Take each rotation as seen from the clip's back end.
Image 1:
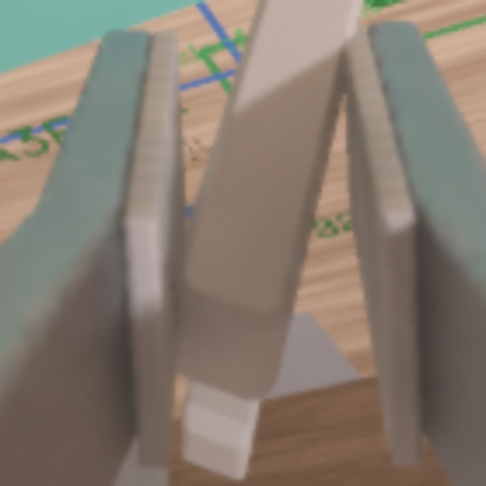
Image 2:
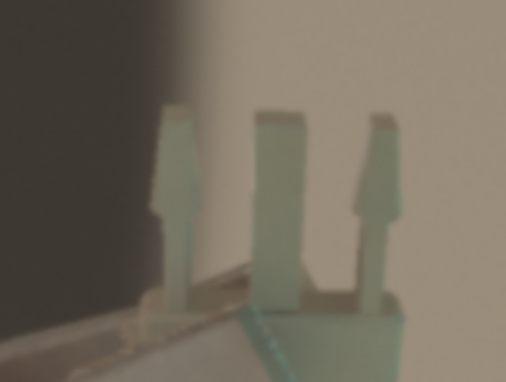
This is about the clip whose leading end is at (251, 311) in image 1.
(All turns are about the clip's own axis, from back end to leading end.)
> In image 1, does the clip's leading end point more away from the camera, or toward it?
Away

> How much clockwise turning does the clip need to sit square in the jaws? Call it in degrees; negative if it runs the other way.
-17.3

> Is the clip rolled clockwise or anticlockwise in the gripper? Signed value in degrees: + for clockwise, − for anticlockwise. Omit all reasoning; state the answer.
17.3
